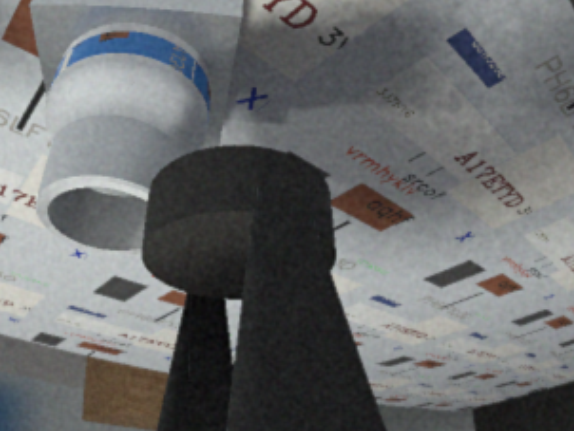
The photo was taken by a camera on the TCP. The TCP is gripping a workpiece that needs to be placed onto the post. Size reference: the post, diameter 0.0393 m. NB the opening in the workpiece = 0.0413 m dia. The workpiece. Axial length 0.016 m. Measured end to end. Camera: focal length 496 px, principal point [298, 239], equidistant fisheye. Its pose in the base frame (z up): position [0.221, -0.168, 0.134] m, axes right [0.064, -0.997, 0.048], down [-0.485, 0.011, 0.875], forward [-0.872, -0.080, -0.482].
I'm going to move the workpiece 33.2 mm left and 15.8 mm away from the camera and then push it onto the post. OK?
Yes. It's already straight, so go ahead.
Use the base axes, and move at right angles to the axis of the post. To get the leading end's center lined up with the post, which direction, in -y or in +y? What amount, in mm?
+y, 35.7 mm
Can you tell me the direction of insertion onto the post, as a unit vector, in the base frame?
[0.00, 0.00, -1.00]
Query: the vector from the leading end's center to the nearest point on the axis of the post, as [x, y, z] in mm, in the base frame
[-8.5, 35.7, 0.0]
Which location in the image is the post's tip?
[106, 222]
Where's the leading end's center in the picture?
[239, 202]
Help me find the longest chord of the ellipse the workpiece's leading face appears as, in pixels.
181 px
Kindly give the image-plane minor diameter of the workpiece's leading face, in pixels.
101 px
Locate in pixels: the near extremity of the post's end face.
[101, 180]
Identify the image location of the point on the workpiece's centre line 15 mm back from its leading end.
[238, 258]
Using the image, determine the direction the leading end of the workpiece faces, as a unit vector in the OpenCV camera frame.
[-0.05, -0.87, 0.48]
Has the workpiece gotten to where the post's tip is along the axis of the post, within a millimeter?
Yes
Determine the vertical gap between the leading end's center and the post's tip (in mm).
0.2 mm
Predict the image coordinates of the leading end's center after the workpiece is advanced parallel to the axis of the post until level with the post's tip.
[239, 201]
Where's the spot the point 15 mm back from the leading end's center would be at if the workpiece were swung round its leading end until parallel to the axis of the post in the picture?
[238, 258]
